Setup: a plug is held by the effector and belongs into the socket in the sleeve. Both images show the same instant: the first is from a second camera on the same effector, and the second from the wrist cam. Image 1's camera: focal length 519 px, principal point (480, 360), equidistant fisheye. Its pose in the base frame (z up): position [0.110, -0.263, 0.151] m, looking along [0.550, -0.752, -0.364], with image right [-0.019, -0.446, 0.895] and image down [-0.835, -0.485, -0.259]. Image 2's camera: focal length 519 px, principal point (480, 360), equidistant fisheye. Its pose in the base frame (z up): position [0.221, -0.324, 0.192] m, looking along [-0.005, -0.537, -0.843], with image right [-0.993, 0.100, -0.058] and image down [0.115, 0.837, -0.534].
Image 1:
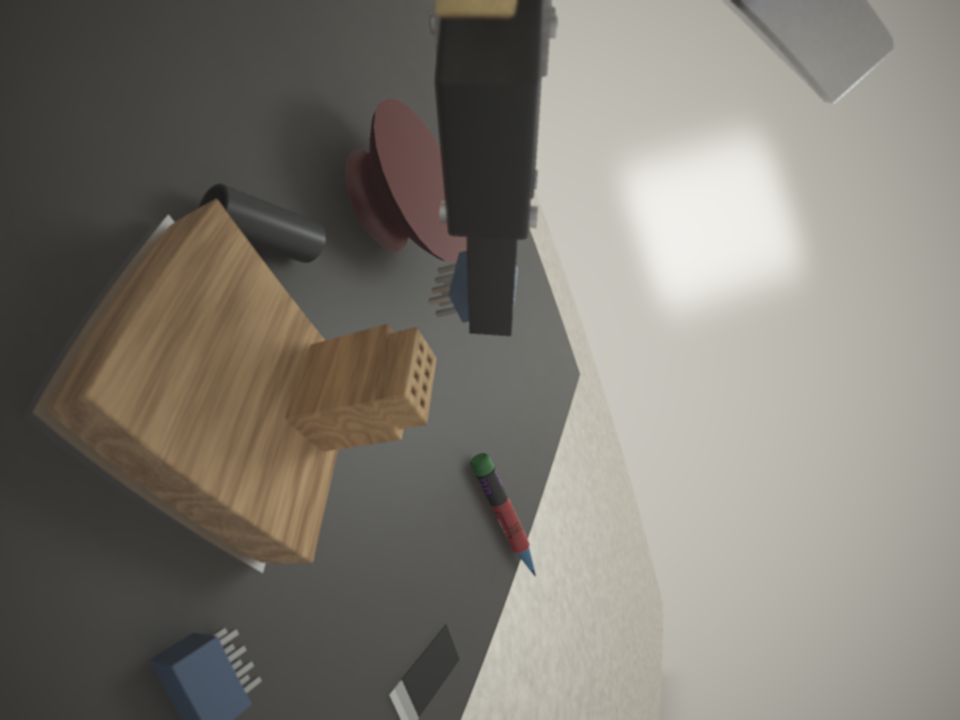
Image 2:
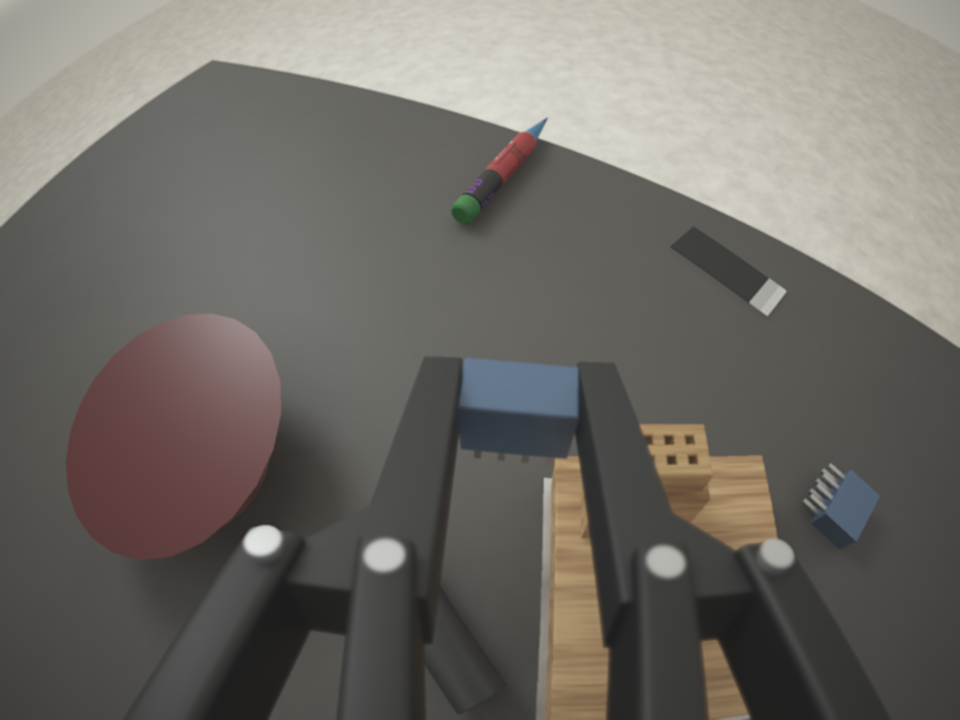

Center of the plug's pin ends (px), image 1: (437, 292)
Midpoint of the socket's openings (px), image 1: (422, 374)
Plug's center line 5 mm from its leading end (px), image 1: (452, 288)
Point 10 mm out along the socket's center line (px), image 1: (456, 367)
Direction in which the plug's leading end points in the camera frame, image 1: [-0.93, 0.17, 0.33]
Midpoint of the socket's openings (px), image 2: (660, 449)
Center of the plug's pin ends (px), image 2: (514, 448)
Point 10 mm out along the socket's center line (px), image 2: (671, 427)
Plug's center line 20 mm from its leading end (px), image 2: (519, 398)
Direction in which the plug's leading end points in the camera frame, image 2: [0.01, 0.61, 0.79]
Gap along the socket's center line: 0.8 mm
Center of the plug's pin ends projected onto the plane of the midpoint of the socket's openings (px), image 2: (514, 450)
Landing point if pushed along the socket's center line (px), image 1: (435, 292)

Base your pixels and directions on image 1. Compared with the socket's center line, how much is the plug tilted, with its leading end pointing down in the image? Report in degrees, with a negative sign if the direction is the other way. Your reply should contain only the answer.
-2

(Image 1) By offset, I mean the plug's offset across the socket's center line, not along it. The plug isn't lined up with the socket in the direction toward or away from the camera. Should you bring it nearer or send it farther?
Nearer

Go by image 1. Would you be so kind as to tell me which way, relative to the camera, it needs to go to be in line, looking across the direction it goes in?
Toward the camera

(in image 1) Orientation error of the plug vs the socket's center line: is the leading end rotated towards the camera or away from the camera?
Away

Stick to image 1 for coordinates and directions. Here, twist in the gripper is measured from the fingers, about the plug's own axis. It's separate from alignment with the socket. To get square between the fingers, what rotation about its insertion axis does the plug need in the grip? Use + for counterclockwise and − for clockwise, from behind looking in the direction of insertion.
4°

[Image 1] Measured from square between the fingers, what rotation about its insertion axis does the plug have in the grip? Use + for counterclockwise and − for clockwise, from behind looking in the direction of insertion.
-4°

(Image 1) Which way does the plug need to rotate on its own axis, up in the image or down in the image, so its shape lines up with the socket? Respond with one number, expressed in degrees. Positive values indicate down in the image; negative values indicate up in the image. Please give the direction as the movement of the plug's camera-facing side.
3

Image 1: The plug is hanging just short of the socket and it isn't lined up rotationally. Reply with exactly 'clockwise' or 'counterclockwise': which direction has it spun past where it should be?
clockwise
